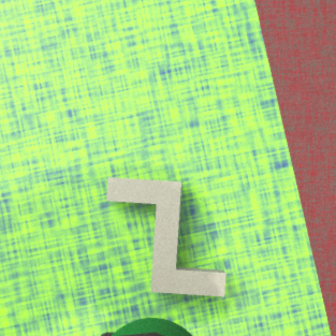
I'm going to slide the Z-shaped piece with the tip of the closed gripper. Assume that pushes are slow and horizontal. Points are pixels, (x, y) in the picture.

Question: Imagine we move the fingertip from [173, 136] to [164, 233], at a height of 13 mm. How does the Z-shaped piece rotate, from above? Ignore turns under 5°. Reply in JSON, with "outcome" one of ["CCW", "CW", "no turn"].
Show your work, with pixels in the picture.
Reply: In the picture, it goes mostly down.
The center of mass is at [166, 236].
The push's line passes through the center of mass.
Pushing down, through the center of mass, slides it with almost no turn.
Answer: {"outcome": "no turn"}
